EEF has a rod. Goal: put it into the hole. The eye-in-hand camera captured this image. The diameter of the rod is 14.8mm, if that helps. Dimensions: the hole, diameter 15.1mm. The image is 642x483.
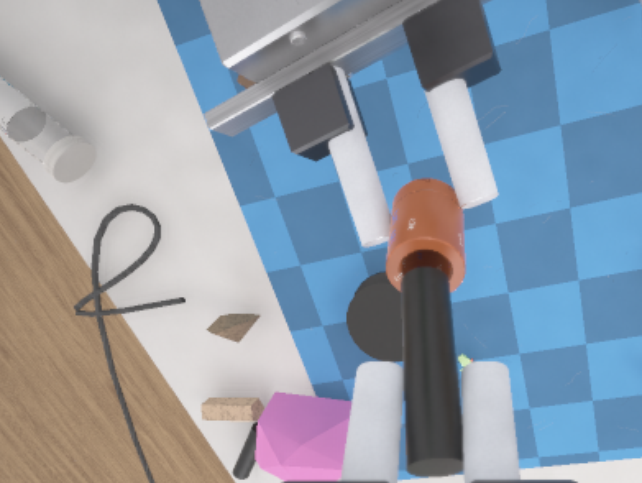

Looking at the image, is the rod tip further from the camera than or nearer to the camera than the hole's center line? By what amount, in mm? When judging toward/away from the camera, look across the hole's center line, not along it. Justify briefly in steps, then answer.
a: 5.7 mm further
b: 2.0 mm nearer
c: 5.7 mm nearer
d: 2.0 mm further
Tip at [425, 283], hole at [425, 271]
Gap along the axis ≈ 3.3 mm
Pushed straight in, it lands at [425, 276]
Its miss has a component of 4.9 px further from the camera
Scale that way ≈ 2.5 px/mm
Offset = 4.9 / 2.5 = 2.0 mm
So: d

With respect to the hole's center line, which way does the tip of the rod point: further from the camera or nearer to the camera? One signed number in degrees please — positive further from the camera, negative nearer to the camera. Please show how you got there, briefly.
If it were straight, the rod would be seen about 42° from end-on
It's seen about 50° from end-on
Its rear end leans 50 - 42 = 8° further from the camera, so its tip points nearer to the camera
So: -8

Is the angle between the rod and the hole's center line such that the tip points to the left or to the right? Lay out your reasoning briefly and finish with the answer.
Tip at [425, 283]
50 mm back along its center line: [434, 436]
If it were straight, that would be at [420, 424]
The difference has a component of 15.1 px to the right
At about 4.03 px/mm, that's 15.1 / 4.03 = 3.7 mm
Its rear end leans asin(3.7 / 50) = 4° that way, so its tip points to the left
So: left

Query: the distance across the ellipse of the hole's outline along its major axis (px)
49

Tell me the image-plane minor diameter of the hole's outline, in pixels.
38

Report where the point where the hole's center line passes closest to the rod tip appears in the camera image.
[425, 278]

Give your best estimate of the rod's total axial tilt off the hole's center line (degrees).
9
